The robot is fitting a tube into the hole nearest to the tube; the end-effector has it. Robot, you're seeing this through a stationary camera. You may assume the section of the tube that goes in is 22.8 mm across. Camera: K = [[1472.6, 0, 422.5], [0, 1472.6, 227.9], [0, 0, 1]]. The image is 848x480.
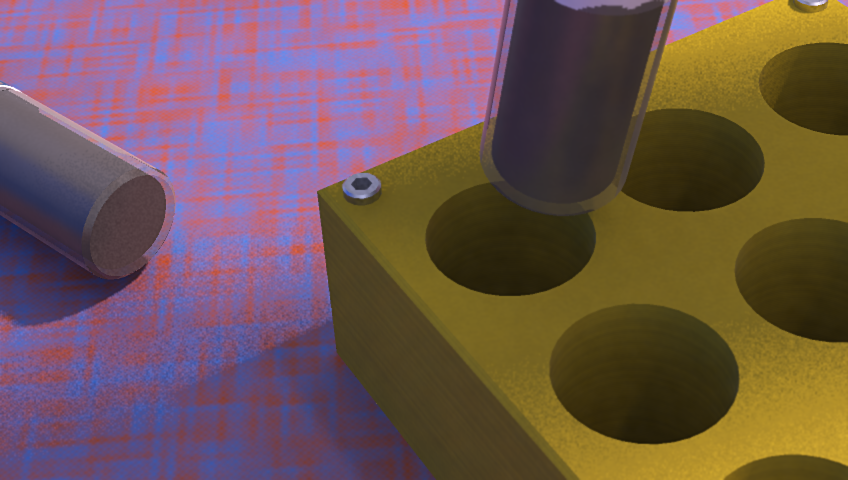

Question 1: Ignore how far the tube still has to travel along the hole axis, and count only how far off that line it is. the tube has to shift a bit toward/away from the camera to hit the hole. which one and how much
toward, 5.3 mm
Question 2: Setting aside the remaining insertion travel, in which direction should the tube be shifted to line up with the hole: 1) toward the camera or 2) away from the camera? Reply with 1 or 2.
1
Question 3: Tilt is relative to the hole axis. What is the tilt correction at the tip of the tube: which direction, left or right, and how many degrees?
Right, 8°
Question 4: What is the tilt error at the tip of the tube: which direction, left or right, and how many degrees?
Left, 8°
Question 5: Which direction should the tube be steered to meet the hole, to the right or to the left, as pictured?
It should be steered to the left.
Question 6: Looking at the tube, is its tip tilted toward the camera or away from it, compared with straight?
away
